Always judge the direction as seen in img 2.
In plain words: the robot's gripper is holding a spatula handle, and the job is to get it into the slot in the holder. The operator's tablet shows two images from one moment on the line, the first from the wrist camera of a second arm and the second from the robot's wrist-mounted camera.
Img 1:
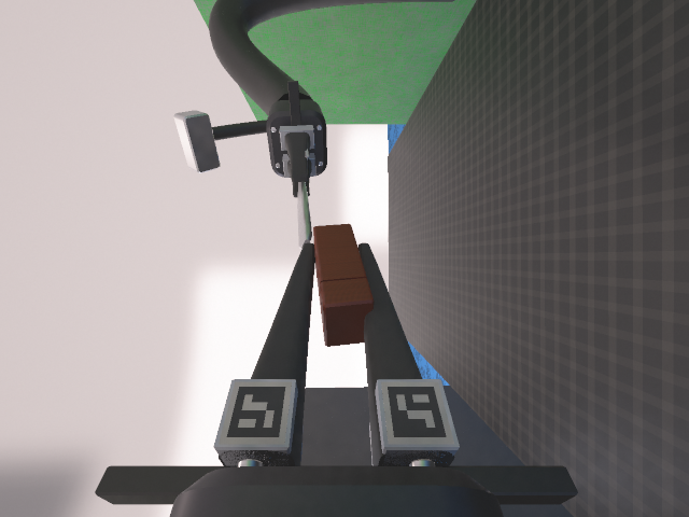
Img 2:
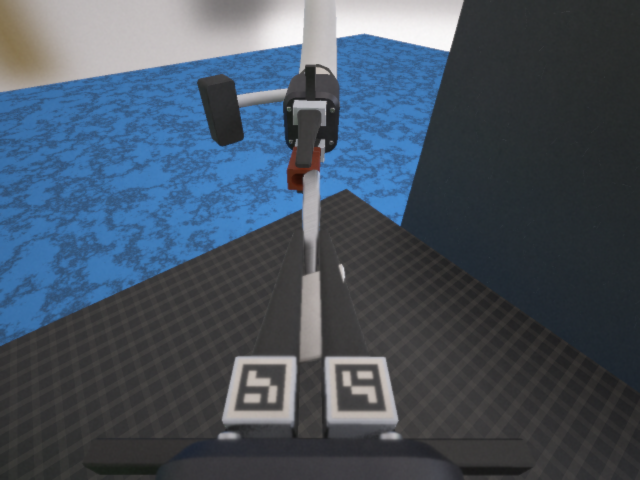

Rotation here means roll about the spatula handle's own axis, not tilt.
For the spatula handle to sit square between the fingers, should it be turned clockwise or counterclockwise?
clockwise
